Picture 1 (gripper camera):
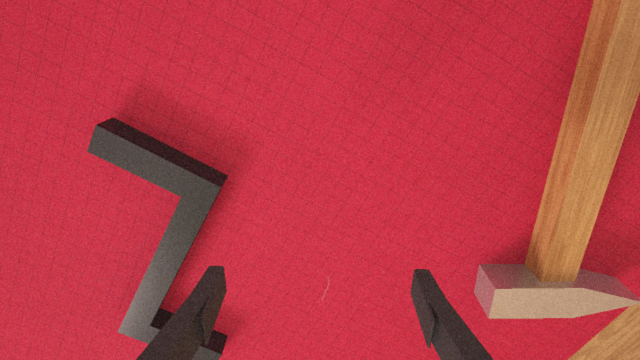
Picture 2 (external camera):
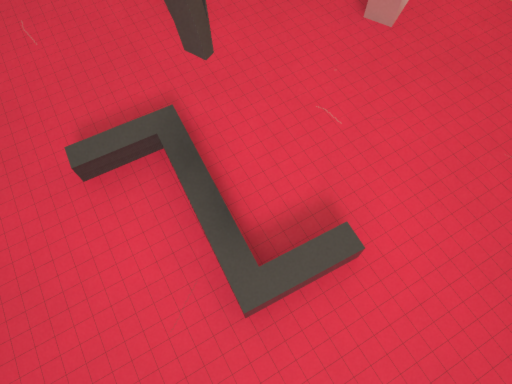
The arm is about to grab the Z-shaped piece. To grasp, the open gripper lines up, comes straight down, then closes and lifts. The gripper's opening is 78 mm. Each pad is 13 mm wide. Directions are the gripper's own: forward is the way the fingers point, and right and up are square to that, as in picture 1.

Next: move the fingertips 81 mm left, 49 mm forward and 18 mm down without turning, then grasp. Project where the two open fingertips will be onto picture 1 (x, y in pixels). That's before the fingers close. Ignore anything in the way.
[108, 244] and [245, 247]

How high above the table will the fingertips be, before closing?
9 mm

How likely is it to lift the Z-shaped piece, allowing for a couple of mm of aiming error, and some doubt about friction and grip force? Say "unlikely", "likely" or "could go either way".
likely
